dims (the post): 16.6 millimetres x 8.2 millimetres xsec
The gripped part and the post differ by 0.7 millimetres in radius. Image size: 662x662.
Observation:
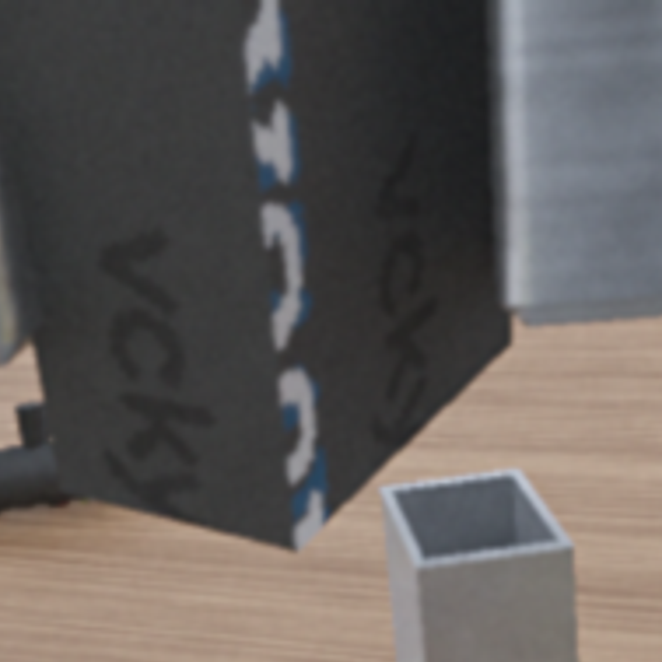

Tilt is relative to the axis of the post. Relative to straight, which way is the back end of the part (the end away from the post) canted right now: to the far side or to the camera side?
Camera side
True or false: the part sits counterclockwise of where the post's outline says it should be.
False.
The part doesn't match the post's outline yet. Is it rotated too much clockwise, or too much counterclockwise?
It's rotated too much clockwise.
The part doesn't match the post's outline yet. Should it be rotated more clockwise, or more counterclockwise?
It should be rotated more counterclockwise.
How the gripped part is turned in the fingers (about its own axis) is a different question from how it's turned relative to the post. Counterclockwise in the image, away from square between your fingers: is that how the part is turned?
No
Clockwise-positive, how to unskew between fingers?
-27.0°
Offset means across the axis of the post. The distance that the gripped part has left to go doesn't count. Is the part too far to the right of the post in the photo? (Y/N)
N
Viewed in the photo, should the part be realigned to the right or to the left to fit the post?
Right
